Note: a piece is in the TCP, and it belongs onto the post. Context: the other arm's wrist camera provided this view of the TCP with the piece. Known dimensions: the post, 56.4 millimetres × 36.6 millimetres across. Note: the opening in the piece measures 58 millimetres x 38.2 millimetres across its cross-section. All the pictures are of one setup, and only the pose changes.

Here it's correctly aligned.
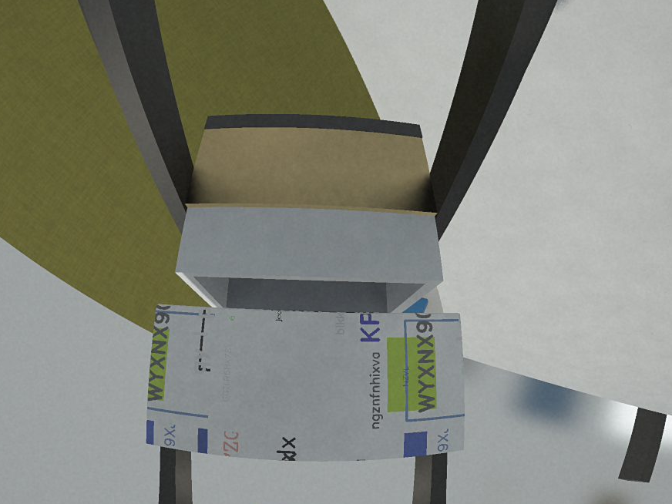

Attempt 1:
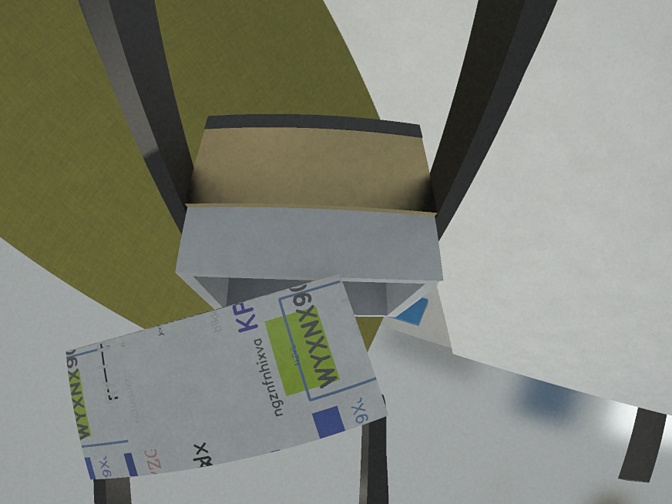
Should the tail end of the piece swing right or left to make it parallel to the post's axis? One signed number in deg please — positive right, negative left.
-18
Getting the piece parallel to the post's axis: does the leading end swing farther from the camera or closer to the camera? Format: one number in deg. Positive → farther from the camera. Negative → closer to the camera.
-4
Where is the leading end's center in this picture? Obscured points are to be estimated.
(214, 335)
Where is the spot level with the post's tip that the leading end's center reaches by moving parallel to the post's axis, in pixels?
(218, 295)
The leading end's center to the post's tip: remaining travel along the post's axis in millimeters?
10.2 mm

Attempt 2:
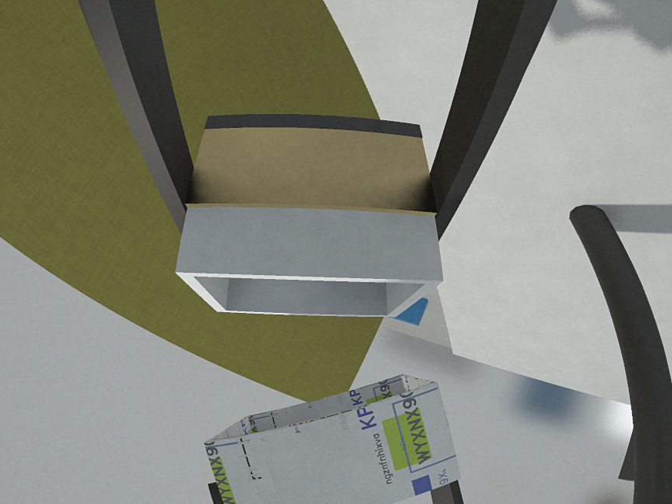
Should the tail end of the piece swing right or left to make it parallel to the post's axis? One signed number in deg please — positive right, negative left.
-17
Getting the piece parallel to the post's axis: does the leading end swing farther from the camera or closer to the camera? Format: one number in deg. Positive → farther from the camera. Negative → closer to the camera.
4
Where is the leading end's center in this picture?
(321, 406)
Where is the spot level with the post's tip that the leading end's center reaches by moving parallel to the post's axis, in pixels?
(323, 317)
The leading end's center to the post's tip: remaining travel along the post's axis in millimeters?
27.8 mm

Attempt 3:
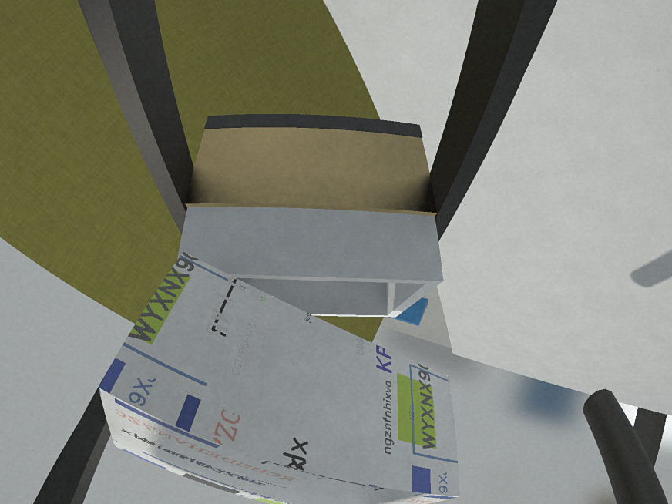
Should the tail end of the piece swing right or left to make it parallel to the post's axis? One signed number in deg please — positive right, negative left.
8
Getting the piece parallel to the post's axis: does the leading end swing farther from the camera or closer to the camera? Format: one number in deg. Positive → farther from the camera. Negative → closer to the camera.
-30
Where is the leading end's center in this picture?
(288, 370)
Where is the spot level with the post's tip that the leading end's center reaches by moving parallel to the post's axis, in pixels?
(291, 295)
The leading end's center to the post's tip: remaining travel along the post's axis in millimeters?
17.9 mm
